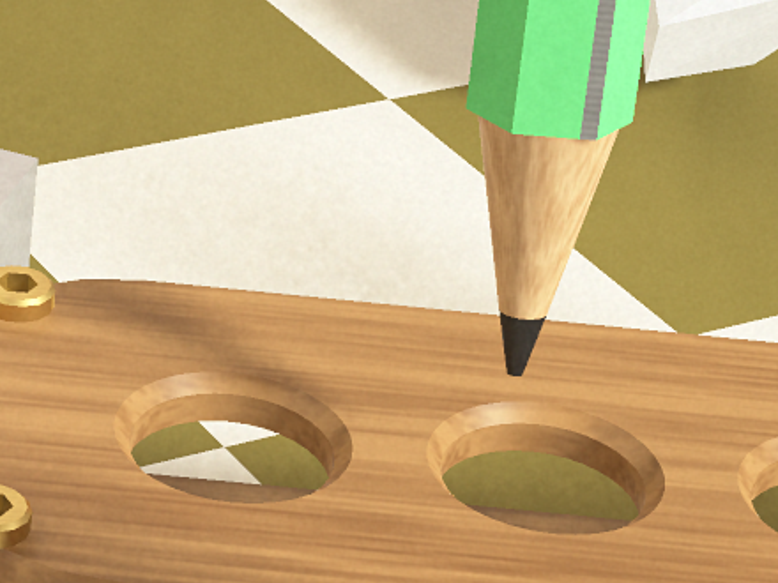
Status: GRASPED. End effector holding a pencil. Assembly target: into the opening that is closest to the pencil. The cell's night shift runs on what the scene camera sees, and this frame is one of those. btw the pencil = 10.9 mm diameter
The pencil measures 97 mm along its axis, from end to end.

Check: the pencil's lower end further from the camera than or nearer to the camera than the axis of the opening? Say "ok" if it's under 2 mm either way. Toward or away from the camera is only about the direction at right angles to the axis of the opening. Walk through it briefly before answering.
Leading end at (514, 373), opening at (545, 466)
Gap along the axis ≈ 8.5 mm
Pushed straight in, it lands at (494, 477)
Its miss has a component of 20.1 px nearer to the camera
Scale that way ≈ 7.7 px/mm
Offset = 20.1 / 7.7 = 2.6 mm
Answer: nearer
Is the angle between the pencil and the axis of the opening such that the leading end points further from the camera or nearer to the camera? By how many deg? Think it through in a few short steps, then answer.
Leading end at (514, 373)
20 mm back along its center line: (552, 87)
If it were straight, that would be at (565, 108)
The difference has a component of 22.9 px further from the camera
At about 6.91 px/mm, that's 22.9 / 6.91 = 3.3 mm
Its tail end leans asin(3.3 / 20) = 9° that way, so its leading end points nearer to the camera
Answer: nearer, 9°
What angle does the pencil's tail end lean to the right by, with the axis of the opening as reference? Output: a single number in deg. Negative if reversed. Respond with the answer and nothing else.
-3
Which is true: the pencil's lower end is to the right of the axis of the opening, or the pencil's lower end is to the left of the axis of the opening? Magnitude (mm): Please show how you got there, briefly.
Leading end at (514, 373), opening at (545, 466)
Gap along the axis ≈ 8.5 mm
Pushed straight in, it lands at (494, 477)
Its miss has a component of 47.9 px to the left
Scale that way ≈ 14.48 px/mm
Offset = 47.9 / 14.48 = 3.3 mm
Answer: left, 3.3 mm
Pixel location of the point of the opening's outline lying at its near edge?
(535, 521)
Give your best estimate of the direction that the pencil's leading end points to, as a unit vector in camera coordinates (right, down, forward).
[-0.07, 0.89, 0.45]
